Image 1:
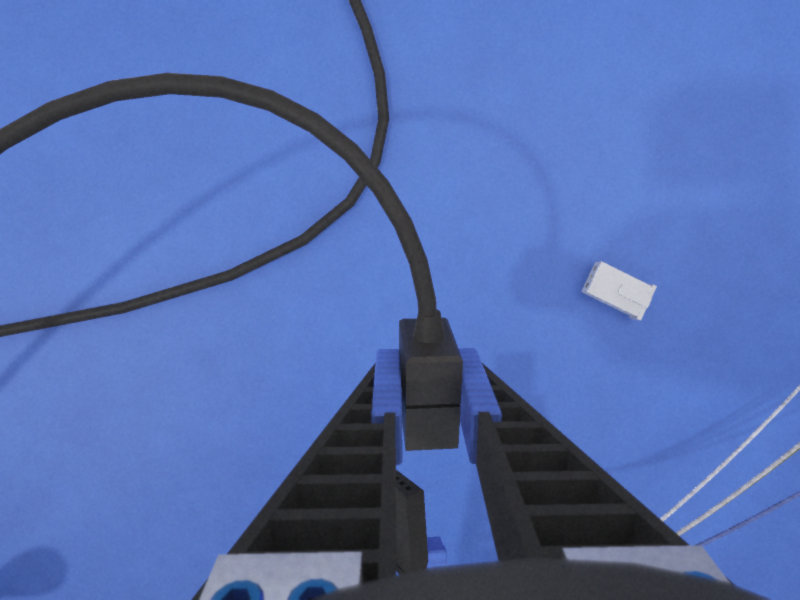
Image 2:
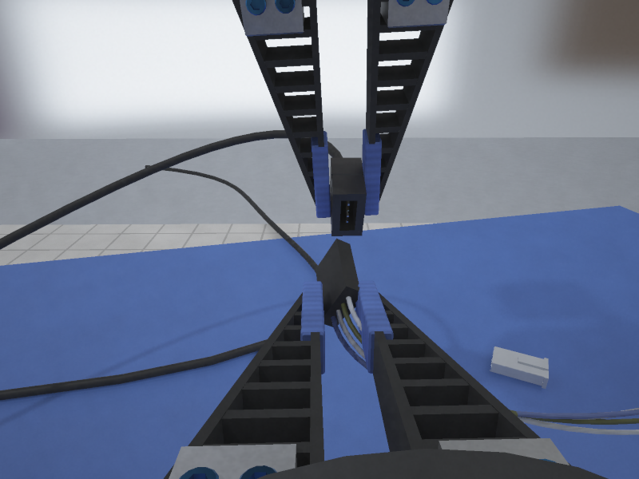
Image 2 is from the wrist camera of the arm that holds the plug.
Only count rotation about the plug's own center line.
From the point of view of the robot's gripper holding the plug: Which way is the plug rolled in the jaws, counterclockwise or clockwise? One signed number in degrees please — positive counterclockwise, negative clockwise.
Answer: -29
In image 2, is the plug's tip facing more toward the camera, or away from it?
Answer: away
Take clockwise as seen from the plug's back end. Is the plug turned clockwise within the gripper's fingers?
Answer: yes
